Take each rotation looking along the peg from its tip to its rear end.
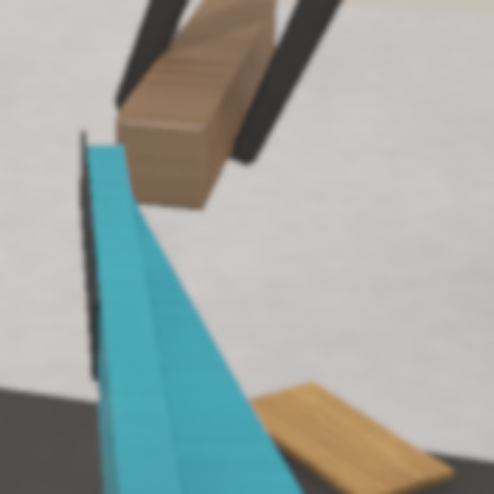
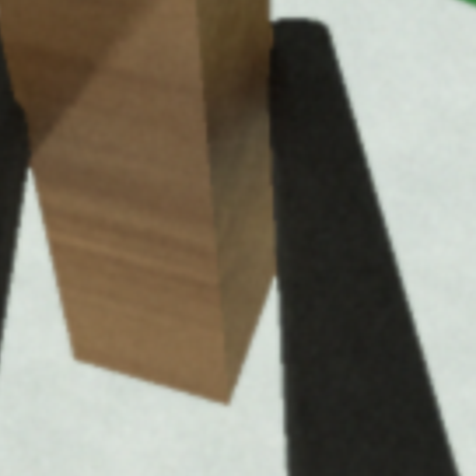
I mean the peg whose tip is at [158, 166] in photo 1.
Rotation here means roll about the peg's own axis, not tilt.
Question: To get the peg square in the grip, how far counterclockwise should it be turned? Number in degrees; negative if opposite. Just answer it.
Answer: -18

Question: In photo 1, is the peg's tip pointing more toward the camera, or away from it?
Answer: Toward
